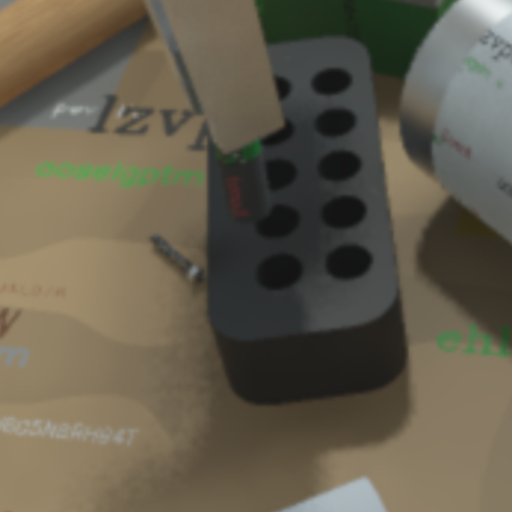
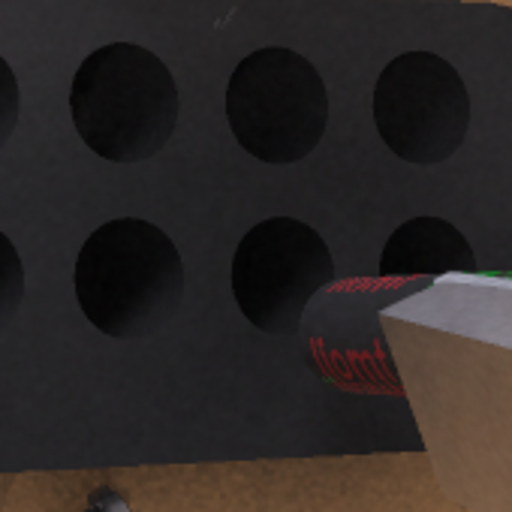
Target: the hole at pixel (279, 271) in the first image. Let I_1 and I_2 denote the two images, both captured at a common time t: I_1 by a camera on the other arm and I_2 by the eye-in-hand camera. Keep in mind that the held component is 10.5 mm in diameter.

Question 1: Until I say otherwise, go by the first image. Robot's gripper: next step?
Tilt the held component's rear end 3° to the left and 5° toward the viewer, pivoting on its tip. Move the held component 3.2 mm to the right and 15.2 mm toward the viewer. Then slide it straight in.
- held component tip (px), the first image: (250, 210)
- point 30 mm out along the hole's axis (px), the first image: (257, 182)
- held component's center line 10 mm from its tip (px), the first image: (244, 177)
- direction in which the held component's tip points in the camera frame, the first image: [0.08, 0.77, 0.63]
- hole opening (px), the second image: (428, 273)
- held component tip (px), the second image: (348, 335)
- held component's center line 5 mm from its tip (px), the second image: (377, 335)
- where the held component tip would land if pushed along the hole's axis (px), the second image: (303, 332)
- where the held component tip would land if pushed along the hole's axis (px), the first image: (255, 230)
